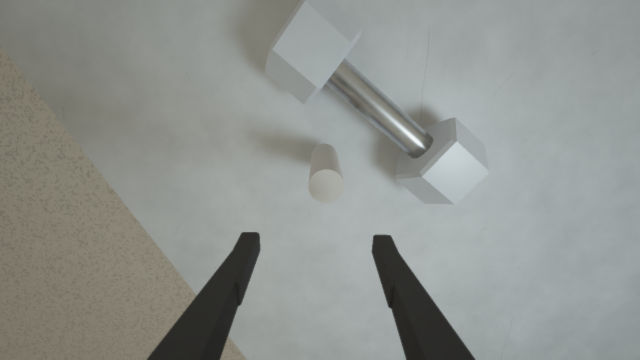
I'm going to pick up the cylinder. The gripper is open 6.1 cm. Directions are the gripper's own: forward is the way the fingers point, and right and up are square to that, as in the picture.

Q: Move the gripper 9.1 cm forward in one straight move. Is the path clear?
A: Yes

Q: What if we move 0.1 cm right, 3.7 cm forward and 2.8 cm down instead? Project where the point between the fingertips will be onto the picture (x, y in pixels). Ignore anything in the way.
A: [317, 247]

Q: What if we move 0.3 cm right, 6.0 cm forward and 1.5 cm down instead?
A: [321, 216]
